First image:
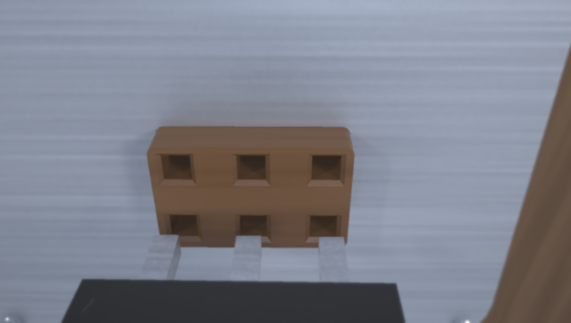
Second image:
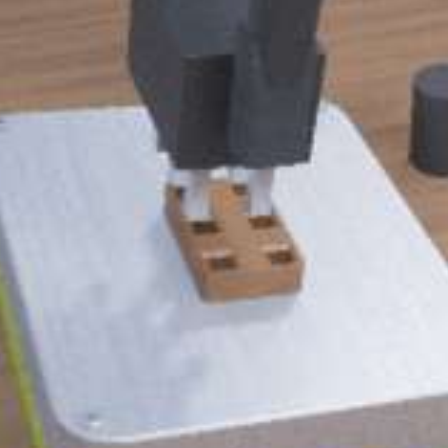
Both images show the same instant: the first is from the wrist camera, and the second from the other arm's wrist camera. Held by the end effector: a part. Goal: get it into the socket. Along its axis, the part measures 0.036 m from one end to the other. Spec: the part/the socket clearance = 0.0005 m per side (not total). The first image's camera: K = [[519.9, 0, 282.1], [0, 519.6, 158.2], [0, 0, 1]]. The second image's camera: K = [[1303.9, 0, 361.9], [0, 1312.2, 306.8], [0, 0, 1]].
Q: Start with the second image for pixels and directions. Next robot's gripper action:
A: Move the part 5.6 mm right and 2.1 mm to the far side. Then guide it straight in.

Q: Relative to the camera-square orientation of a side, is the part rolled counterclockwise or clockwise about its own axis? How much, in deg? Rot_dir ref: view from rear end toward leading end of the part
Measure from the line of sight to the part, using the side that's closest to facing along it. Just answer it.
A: 19° counterclockwise
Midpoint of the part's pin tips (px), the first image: (250, 275)
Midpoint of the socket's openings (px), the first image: (252, 200)
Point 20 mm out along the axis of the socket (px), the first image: (243, 290)
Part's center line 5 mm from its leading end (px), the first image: (247, 300)
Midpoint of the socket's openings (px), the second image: (233, 222)
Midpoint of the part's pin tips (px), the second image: (208, 177)
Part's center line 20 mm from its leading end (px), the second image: (218, 85)
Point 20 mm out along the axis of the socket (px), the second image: (241, 135)
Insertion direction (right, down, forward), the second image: [-0.14, 0.78, 0.61]
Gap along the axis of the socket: 11.2 mm
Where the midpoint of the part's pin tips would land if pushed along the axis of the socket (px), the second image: (204, 225)
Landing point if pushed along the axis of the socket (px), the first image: (254, 228)
